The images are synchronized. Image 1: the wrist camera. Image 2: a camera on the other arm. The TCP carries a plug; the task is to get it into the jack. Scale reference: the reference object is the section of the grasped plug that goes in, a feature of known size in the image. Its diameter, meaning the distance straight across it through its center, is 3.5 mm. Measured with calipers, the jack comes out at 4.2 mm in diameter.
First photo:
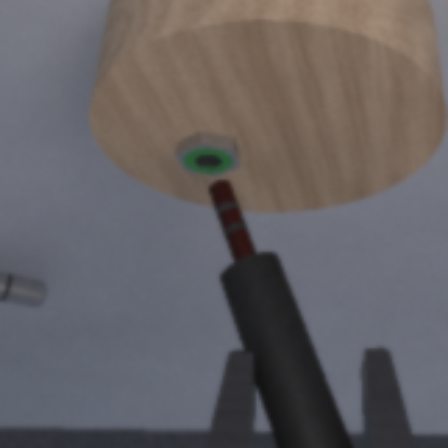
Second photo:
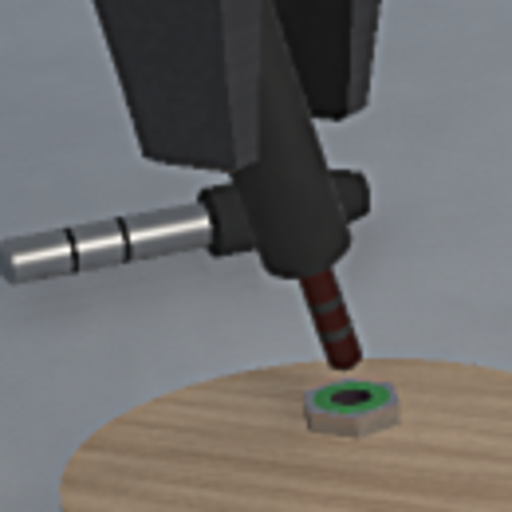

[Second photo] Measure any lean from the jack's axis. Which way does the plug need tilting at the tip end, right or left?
Left
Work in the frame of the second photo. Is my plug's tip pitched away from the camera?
Yes.
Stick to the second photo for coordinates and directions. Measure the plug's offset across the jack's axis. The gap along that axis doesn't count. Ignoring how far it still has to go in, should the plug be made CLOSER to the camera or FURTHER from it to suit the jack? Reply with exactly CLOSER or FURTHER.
FURTHER
